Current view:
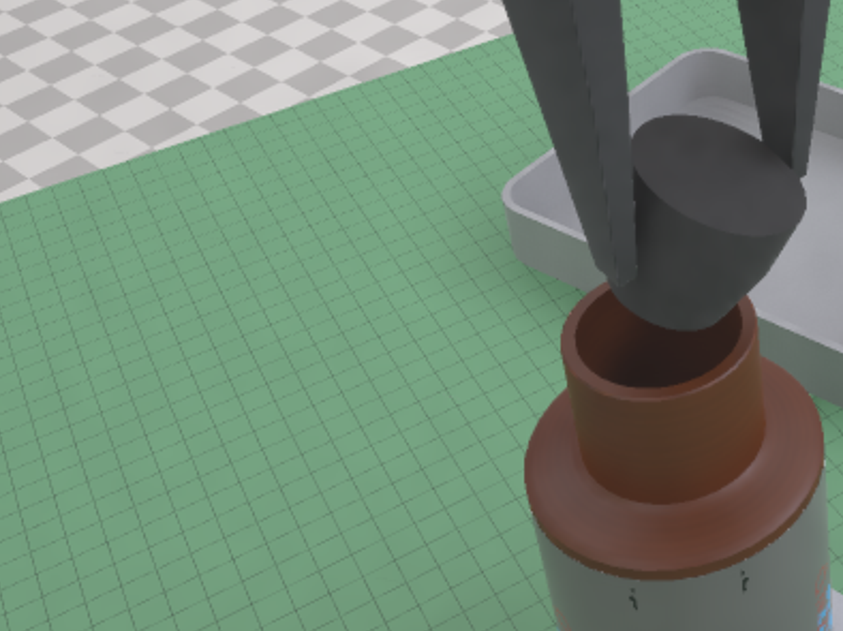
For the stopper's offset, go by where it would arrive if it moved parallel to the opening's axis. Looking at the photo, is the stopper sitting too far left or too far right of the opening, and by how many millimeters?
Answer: Too far right, 3 mm
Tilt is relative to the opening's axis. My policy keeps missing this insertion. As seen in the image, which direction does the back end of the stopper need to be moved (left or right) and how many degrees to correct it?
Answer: Left, 25 degrees
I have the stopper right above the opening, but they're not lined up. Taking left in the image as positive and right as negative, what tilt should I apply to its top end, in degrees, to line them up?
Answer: 25°
